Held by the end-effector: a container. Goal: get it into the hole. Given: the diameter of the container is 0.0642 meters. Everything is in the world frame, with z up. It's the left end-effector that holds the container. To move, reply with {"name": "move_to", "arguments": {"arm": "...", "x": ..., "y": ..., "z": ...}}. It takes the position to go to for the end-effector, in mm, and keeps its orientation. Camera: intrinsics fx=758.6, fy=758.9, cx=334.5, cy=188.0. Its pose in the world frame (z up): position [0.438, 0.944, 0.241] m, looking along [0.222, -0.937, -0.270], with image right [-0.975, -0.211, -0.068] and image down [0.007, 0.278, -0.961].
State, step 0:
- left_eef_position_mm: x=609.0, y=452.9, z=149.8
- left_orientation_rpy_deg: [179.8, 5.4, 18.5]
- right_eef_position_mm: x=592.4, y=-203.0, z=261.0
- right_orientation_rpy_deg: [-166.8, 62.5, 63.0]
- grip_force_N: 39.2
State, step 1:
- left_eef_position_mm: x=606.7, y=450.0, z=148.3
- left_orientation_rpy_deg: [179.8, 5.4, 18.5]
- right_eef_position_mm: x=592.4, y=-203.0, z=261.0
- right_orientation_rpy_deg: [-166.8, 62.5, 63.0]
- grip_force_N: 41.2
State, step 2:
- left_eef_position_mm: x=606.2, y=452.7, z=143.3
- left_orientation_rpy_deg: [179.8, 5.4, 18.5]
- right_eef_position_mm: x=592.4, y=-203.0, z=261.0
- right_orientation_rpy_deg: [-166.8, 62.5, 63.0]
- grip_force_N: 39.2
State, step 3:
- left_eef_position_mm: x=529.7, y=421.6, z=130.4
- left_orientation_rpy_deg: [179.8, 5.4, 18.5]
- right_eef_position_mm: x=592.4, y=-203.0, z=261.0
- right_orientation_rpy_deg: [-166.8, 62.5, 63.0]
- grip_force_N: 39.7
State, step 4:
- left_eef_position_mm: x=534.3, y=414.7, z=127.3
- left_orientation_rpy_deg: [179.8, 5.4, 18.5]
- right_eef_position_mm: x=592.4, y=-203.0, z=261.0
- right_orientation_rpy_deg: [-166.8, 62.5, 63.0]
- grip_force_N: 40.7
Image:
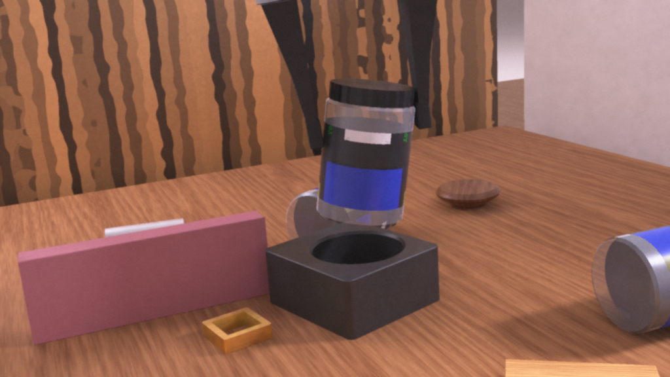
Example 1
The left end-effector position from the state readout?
x=534.3, y=414.7, z=127.3
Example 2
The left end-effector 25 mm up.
{"name": "move_to", "arguments": {"arm": "left", "x": 534.3, "y": 414.7, "z": 152.3}}
